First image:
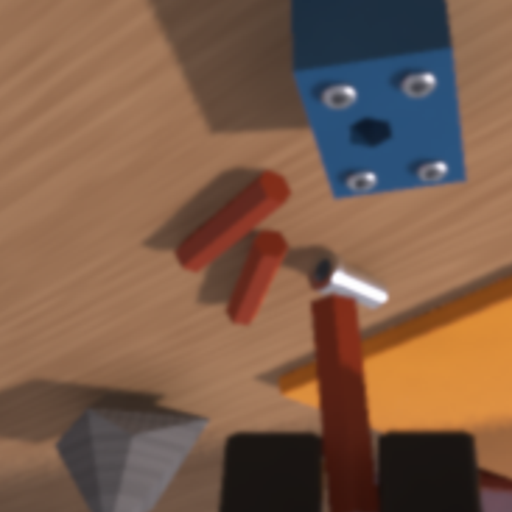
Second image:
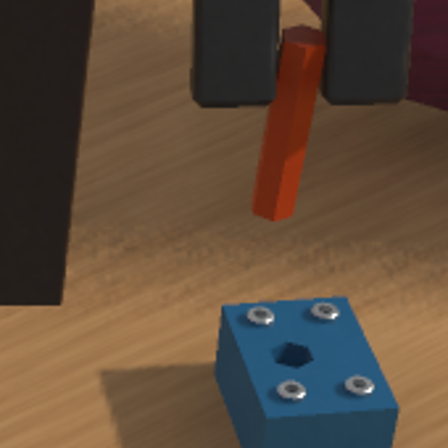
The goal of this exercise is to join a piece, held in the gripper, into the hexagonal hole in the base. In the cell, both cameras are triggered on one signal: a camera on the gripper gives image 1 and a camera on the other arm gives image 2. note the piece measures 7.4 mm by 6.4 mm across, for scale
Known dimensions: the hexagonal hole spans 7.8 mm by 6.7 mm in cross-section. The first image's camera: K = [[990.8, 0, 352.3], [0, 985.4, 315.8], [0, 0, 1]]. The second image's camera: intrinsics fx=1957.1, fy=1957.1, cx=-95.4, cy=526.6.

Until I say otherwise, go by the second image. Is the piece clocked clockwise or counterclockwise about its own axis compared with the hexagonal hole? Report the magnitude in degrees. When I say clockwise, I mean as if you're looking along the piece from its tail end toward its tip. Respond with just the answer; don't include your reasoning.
clockwise, 10°
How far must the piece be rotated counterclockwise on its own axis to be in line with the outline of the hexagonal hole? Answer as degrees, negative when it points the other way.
10
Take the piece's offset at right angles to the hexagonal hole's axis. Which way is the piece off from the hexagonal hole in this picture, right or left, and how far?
Left, 7 mm
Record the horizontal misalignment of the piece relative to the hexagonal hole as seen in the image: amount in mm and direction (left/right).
7 mm left
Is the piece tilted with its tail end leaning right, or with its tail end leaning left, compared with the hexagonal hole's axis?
right
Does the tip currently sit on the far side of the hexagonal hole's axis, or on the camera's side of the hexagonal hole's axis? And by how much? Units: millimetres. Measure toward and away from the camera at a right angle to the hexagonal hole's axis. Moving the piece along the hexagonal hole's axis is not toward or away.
camera's side, 2 mm
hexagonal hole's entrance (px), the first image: (369, 132)
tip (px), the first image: (333, 305)
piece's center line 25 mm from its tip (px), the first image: (350, 475)
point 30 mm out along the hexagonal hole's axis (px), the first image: (382, 302)
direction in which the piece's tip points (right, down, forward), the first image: [-0.10, -0.89, 0.44]
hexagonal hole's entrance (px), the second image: (291, 354)
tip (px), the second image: (271, 208)
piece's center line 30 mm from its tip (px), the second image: (303, 42)
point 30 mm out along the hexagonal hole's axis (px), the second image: (314, 205)
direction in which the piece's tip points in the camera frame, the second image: [-0.03, 0.73, 0.68]
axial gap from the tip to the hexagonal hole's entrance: 30 mm
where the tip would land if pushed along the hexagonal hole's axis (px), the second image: (252, 356)
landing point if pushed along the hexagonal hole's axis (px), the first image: (325, 137)
